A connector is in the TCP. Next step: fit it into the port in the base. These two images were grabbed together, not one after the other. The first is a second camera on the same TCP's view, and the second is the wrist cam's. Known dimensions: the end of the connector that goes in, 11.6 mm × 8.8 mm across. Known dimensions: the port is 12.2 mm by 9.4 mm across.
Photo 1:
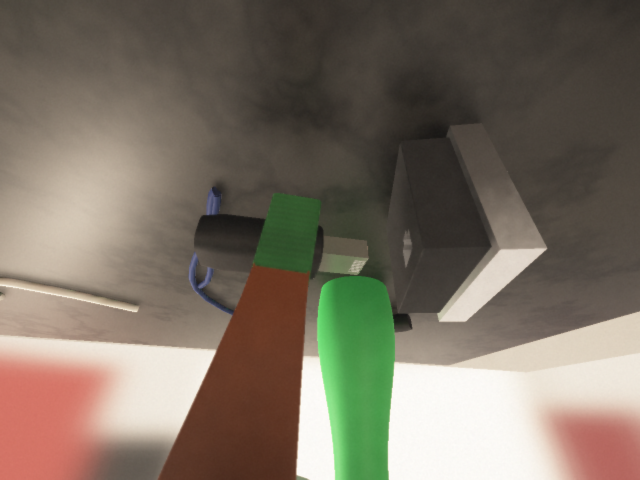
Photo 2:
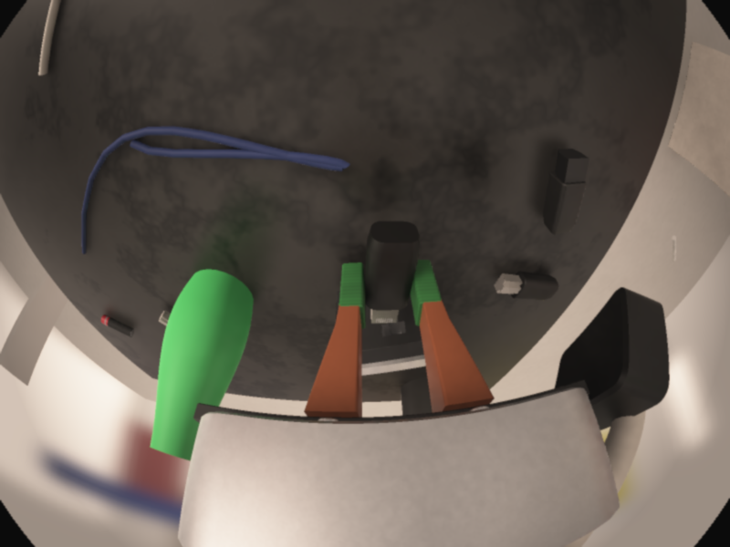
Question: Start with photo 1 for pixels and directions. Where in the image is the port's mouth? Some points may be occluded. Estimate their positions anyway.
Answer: (407, 249)

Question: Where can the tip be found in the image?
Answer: (362, 258)

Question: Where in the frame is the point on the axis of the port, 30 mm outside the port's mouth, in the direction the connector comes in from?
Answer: (315, 252)

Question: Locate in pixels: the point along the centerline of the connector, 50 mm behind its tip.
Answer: (206, 241)

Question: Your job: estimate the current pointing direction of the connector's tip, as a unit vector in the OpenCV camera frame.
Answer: [0.98, 0.11, 0.14]

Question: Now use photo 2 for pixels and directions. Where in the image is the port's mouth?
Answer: (393, 328)

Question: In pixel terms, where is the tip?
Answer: (383, 317)

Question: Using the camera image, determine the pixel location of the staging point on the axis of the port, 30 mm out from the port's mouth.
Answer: (380, 293)

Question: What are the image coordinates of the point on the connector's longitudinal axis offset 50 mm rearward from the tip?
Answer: (394, 233)

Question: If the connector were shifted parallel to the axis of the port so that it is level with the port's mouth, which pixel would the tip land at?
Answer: (389, 332)

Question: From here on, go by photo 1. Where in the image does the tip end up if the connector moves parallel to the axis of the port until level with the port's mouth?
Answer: (406, 257)

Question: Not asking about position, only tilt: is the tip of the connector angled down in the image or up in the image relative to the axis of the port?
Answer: down

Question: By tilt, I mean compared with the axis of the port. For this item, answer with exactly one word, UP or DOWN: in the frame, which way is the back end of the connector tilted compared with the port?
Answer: UP

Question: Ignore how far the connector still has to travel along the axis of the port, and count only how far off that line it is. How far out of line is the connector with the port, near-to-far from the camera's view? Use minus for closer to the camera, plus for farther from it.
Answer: +1 mm

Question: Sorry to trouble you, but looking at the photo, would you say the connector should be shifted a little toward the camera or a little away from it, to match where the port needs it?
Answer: toward

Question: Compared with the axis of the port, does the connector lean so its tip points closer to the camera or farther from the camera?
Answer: farther

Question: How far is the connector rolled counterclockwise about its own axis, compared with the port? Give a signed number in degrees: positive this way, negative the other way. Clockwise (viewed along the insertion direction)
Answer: 0

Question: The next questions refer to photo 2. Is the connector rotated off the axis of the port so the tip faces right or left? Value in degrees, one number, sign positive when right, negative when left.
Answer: -16

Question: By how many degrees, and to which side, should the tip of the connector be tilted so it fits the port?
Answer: 16° to the right

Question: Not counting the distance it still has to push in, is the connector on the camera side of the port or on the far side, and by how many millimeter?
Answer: On the camera side, 1 mm.

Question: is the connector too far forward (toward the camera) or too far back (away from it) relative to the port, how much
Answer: too far forward, 1 mm
